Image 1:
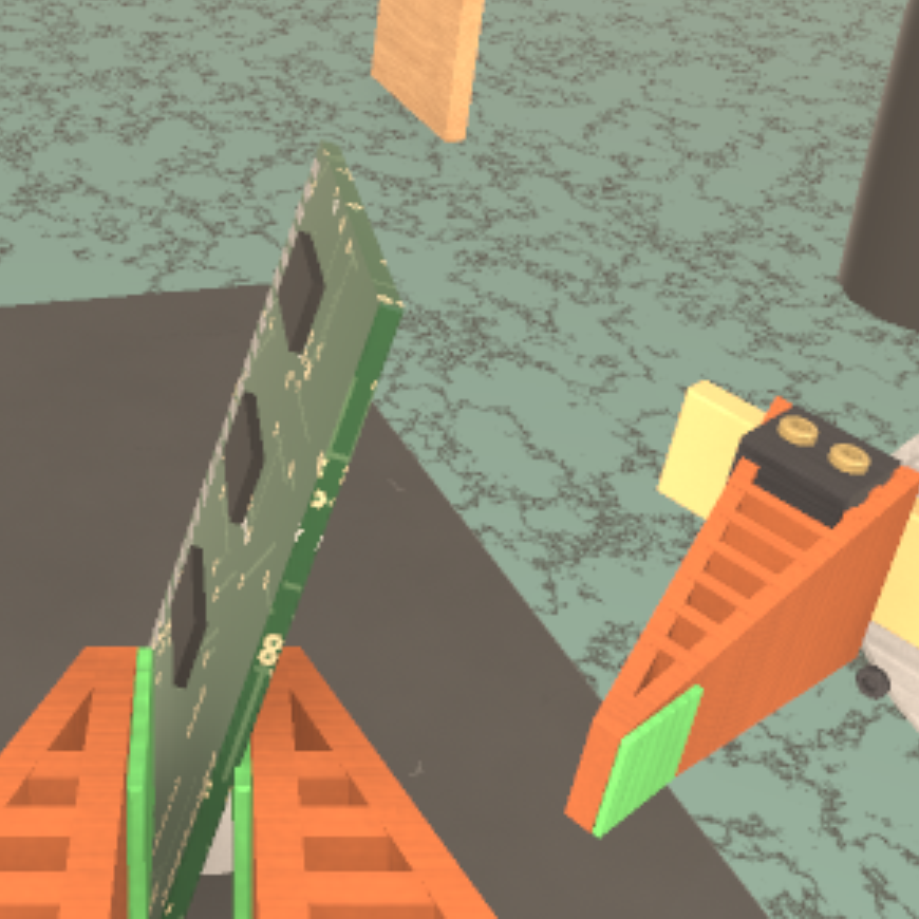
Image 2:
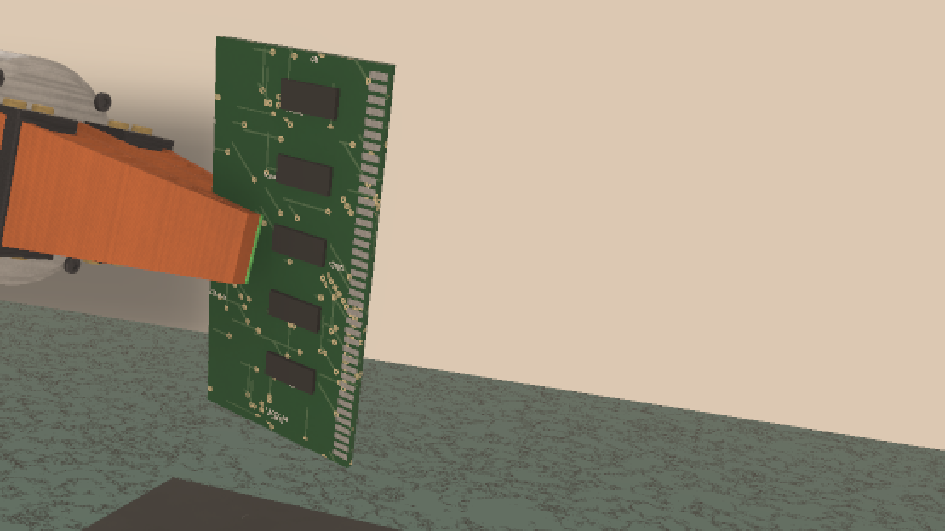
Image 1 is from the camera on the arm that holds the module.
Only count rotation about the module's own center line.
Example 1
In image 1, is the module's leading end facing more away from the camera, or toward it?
away
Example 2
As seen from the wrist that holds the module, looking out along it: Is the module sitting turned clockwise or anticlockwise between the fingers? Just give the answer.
clockwise
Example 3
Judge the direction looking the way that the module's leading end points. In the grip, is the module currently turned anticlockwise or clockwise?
clockwise
